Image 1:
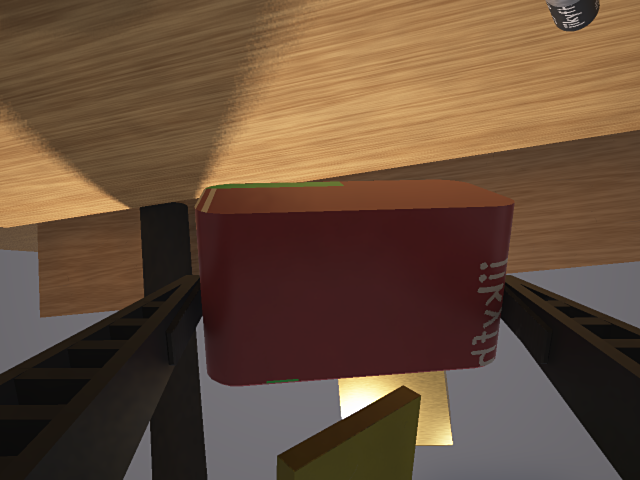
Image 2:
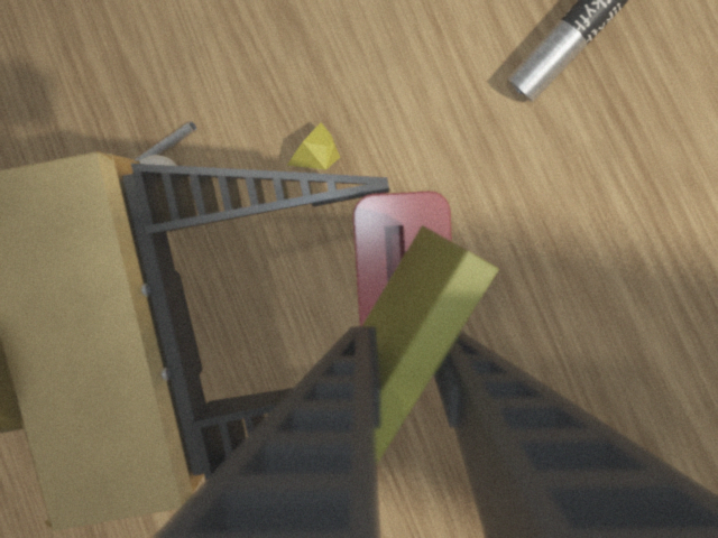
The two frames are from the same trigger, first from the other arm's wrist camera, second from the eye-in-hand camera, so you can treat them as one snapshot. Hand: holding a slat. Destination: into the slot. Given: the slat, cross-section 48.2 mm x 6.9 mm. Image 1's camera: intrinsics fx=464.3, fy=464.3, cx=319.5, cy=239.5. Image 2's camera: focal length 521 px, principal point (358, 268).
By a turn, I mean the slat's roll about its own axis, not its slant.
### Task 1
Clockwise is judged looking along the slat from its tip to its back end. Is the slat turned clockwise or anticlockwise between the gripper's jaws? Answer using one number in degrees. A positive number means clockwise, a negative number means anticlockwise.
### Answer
-31
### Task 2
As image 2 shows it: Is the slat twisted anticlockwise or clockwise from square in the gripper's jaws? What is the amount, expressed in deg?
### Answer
Clockwise, 31 degrees
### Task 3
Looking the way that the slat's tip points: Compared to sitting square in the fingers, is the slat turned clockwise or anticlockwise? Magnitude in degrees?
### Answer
Clockwise, 31 degrees
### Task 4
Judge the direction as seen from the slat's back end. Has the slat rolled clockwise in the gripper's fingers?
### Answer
Yes
